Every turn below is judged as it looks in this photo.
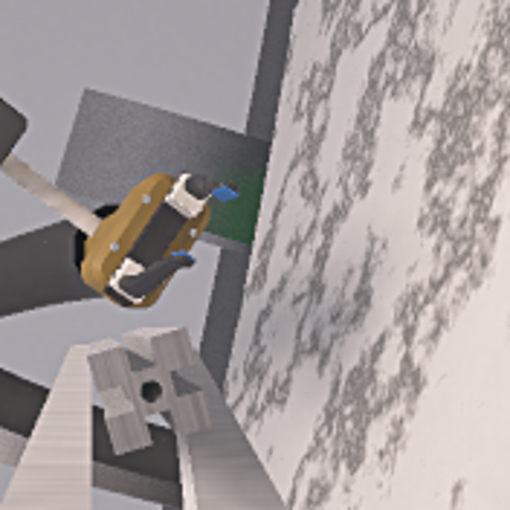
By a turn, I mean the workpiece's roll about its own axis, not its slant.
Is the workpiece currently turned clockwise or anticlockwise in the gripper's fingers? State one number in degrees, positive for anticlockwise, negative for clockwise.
16.5
